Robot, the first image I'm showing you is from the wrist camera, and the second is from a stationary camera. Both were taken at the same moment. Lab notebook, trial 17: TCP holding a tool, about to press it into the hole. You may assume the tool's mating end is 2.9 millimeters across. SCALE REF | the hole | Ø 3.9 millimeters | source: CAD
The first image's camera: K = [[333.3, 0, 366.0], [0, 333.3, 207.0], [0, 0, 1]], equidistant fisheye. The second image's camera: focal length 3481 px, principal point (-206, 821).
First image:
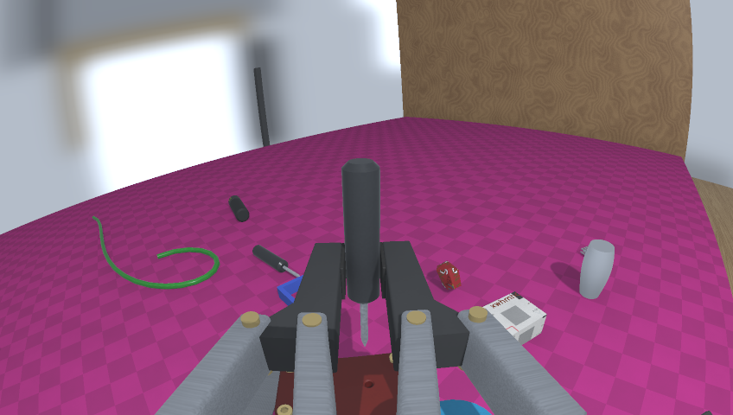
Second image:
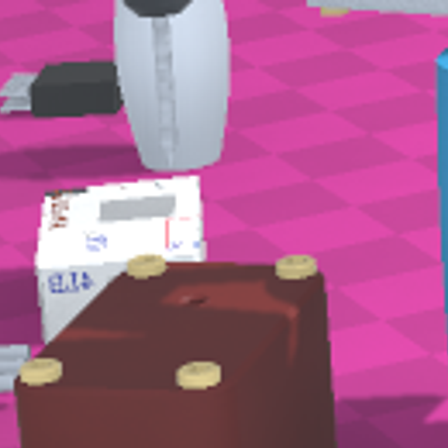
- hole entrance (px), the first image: (368, 383)
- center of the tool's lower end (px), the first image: (364, 346)
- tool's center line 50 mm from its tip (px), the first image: (362, 239)
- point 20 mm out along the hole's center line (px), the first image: (365, 355)
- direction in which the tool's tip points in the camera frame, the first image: [0.01, 0.93, 0.37]
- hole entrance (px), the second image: (193, 300)
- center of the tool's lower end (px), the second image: (170, 166)
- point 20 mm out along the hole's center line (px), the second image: (183, 186)
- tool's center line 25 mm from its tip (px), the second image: (160, 17)
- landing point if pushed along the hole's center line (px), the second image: (182, 299)
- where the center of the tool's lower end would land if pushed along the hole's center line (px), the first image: (368, 380)
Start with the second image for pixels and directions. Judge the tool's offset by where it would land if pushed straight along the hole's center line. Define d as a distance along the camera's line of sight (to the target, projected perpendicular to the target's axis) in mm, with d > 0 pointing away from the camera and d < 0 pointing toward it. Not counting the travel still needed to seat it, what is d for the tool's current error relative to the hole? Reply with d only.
0.7
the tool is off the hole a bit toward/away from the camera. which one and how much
away, 0.7 mm
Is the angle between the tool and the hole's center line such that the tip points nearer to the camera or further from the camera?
nearer
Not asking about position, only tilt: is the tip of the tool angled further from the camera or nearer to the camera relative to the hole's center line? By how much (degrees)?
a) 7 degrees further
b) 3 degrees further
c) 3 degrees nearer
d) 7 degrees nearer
c
